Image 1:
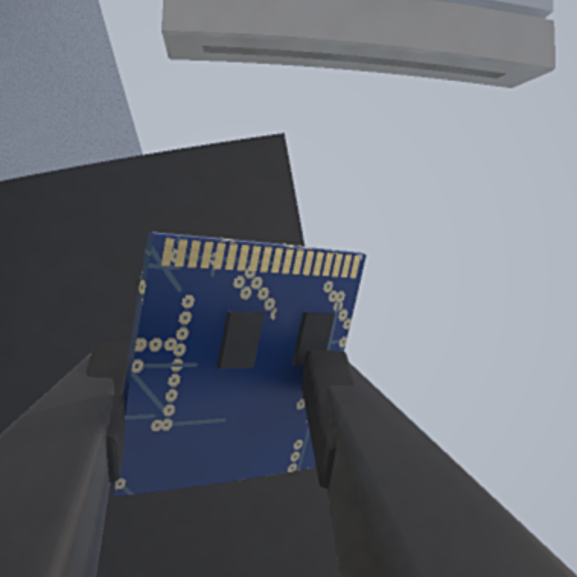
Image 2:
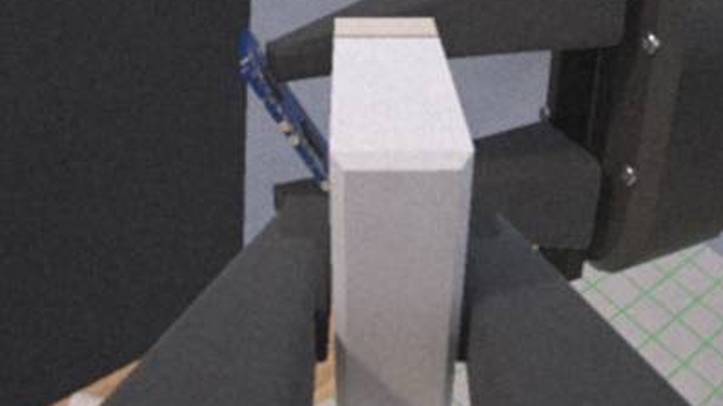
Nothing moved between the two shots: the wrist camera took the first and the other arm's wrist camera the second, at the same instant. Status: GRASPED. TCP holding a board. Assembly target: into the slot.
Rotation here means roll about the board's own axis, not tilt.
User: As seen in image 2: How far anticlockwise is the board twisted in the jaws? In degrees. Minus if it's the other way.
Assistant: 31
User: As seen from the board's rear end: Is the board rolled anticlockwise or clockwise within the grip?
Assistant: Clockwise
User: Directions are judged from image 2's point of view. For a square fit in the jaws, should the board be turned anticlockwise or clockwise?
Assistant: Clockwise
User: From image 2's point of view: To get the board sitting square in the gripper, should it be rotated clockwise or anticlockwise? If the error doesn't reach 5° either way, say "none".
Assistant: Clockwise
